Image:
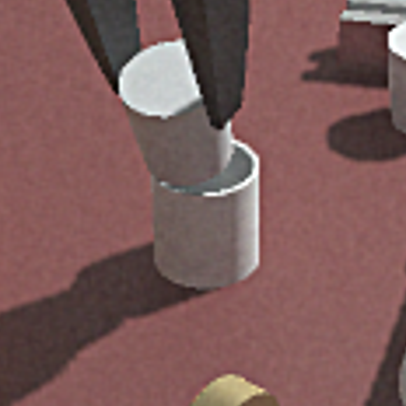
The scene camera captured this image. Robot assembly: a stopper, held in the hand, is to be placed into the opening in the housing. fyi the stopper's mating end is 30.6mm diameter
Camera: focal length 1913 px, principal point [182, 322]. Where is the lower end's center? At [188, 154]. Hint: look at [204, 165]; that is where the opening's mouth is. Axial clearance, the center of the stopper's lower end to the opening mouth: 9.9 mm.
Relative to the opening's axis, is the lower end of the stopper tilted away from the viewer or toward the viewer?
away
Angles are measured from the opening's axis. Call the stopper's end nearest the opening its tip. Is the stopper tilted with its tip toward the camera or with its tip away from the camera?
It's tilted 12° with its tip away from the camera.
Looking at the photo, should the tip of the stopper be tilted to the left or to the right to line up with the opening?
To the left.
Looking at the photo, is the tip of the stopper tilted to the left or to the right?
To the right.
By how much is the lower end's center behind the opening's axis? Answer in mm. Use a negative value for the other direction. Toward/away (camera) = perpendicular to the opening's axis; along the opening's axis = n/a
-8.7
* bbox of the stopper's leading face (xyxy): [145, 123, 232, 185]
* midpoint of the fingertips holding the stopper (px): [177, 102]
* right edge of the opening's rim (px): [254, 164]
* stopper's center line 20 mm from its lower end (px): [178, 106]
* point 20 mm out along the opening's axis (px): [203, 110]
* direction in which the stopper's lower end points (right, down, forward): [0.15, 0.64, 0.75]
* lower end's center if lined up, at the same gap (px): [204, 138]
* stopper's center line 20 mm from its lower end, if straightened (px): [187, 97]
